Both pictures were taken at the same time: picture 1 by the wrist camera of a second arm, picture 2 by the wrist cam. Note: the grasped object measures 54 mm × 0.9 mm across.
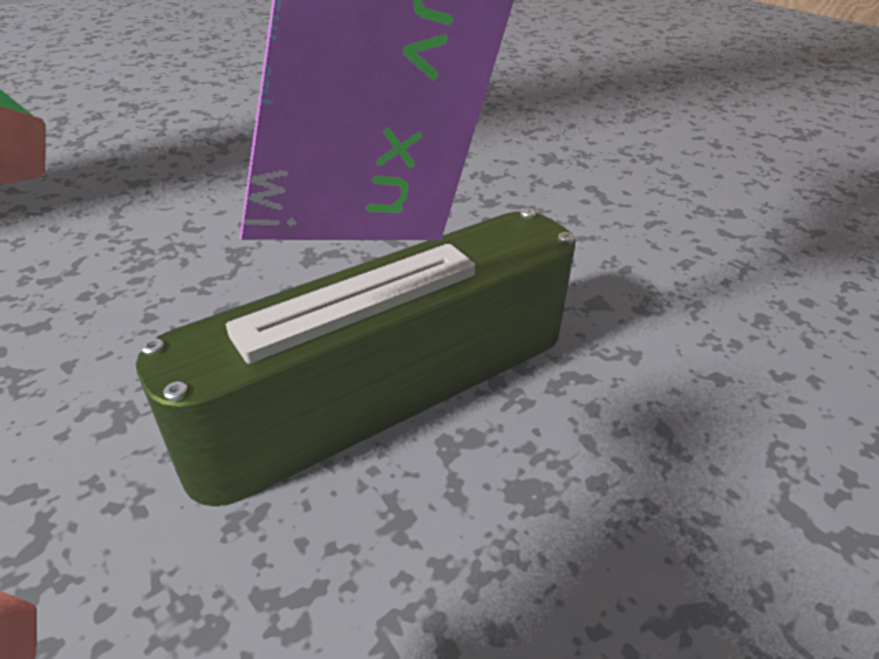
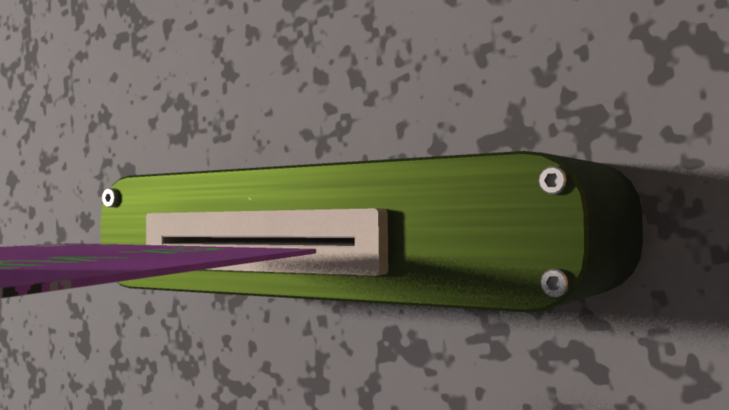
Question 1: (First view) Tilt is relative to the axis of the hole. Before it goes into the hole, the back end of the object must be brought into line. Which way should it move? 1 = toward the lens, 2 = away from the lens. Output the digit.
1
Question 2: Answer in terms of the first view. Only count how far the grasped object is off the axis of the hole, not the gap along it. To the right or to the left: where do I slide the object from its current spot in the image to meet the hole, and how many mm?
To the right, 0.9 mm
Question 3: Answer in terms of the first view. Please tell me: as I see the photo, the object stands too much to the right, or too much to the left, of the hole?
Too much to the left
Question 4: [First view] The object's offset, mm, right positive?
-0.9 mm
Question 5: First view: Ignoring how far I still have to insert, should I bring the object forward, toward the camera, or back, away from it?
I should bring it back.
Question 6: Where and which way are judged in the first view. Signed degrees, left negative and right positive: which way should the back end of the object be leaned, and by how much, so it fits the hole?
-16°
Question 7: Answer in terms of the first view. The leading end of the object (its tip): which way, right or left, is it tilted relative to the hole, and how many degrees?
Left, 16°
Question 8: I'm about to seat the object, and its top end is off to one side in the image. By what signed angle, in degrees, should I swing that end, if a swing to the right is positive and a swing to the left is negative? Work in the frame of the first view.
-16°
